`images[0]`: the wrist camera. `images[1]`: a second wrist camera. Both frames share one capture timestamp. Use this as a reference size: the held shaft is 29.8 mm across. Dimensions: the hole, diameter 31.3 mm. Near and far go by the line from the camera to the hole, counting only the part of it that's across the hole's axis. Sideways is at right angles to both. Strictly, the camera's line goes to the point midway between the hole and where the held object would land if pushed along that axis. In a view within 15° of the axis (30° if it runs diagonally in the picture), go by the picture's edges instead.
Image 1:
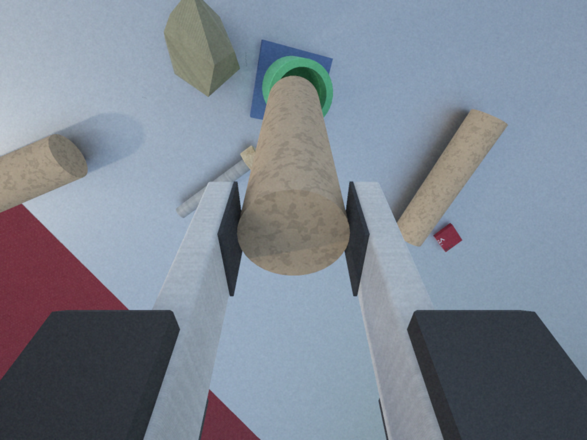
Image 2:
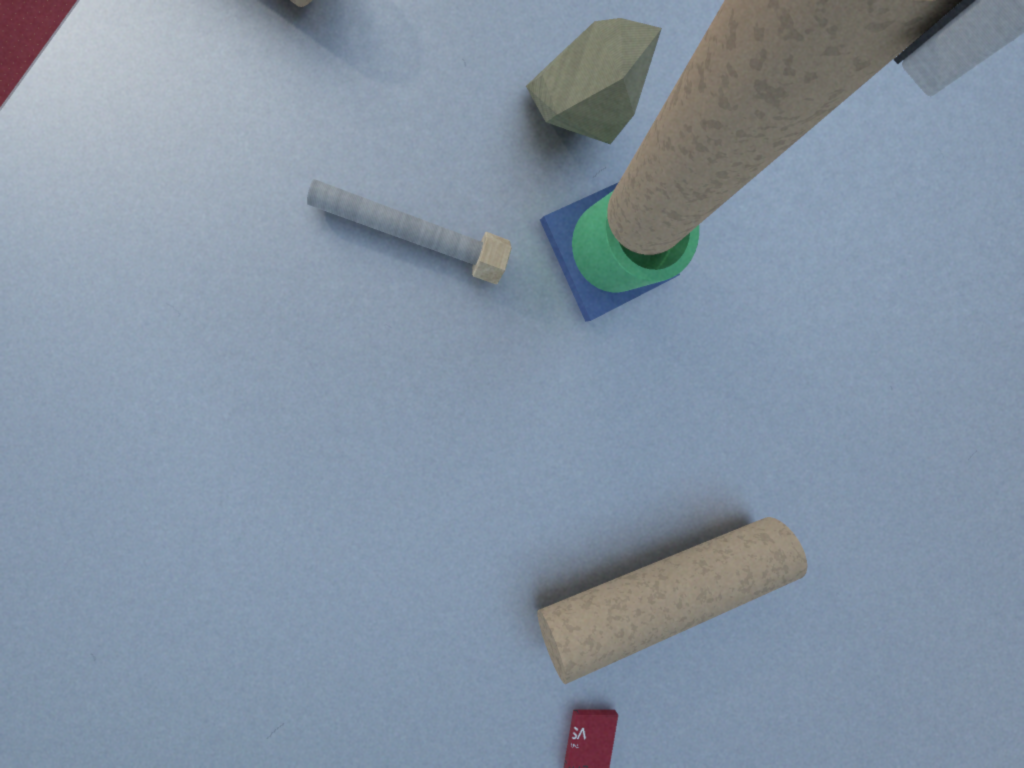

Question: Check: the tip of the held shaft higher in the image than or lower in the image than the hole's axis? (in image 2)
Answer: higher
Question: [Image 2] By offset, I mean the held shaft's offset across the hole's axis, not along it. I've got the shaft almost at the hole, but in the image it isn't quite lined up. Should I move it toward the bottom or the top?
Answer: bottom
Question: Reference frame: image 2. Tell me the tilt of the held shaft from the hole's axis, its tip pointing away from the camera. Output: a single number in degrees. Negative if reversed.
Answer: 9
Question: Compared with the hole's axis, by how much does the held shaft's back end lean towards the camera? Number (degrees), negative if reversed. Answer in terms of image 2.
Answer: 9
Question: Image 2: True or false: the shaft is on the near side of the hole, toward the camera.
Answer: True
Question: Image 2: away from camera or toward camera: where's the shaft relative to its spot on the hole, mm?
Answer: toward camera, 4 mm
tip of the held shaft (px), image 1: (293, 103)
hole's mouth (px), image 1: (301, 95)
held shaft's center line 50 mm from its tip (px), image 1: (293, 136)
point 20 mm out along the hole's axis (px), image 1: (309, 101)
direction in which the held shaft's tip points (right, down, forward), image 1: [0.00, -0.61, 0.80]
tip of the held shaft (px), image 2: (648, 213)
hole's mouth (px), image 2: (653, 228)
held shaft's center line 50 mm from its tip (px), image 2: (704, 146)
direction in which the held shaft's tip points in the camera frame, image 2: [-0.04, 0.03, 1.00]
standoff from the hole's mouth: 7 mm
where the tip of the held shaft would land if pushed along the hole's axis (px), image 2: (638, 218)
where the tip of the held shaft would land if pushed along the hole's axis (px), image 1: (291, 101)
